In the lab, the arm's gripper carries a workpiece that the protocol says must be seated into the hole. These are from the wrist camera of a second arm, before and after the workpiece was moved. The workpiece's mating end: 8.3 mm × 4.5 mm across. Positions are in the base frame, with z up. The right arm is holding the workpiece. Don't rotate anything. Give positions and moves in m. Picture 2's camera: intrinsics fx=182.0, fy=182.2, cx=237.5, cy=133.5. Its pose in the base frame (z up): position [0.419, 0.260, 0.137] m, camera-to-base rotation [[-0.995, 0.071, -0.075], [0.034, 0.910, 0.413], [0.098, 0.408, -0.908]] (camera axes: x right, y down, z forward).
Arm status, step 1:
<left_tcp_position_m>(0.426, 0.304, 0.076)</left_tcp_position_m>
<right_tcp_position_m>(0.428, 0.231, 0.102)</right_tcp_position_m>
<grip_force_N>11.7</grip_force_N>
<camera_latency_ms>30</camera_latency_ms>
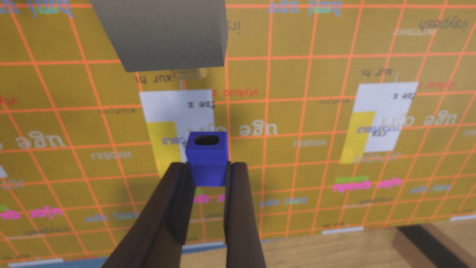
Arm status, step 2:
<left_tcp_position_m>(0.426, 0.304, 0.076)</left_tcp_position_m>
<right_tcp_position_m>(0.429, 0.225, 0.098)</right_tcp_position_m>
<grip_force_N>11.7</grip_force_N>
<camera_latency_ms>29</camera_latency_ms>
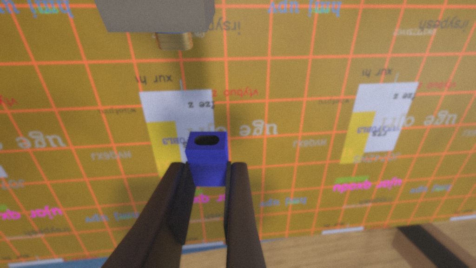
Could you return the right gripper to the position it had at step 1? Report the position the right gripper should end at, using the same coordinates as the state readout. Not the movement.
(0.428, 0.231, 0.102)
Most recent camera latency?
29 ms
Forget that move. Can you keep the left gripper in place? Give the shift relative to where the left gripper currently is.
(0.000, 0.000, 0.000)
